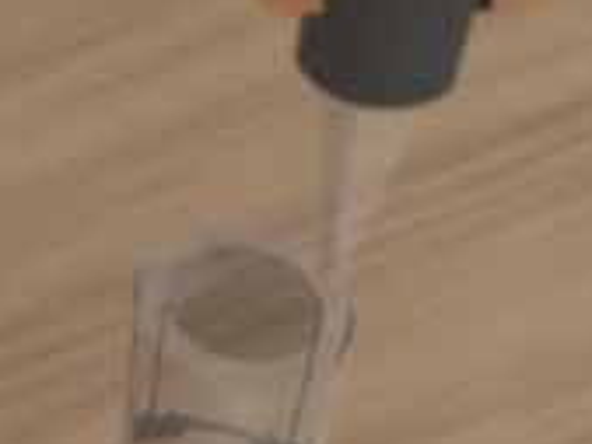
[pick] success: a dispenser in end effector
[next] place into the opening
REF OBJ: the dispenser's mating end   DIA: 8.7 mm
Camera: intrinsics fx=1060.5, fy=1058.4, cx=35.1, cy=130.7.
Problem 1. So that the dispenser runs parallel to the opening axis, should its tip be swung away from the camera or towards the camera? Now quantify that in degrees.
Away, 3°
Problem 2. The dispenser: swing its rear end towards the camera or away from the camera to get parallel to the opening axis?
Towards
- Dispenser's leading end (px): (328,279)
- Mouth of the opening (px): (242,300)
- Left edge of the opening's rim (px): (165,282)
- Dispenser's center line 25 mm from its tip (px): (377,49)
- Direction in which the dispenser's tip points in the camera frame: [-0.01, 0.83, 0.56]
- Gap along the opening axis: 2.9 mm
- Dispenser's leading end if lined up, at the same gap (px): (246,279)
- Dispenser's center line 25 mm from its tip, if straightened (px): (380,57)
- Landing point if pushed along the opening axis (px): (323,300)
